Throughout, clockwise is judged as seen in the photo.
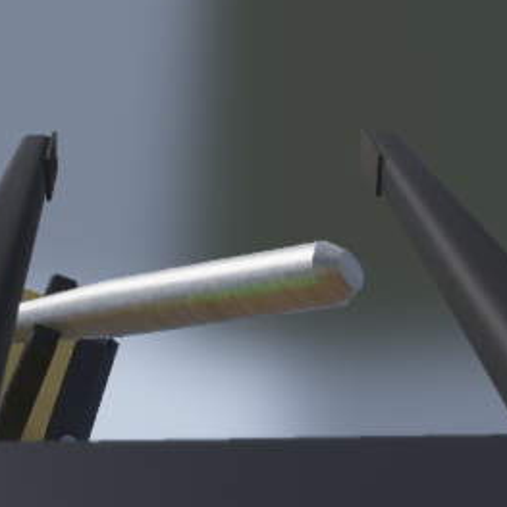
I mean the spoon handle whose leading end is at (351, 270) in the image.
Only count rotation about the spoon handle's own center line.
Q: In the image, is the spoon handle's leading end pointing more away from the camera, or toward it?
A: toward
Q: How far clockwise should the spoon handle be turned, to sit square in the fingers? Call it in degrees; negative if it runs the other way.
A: -5
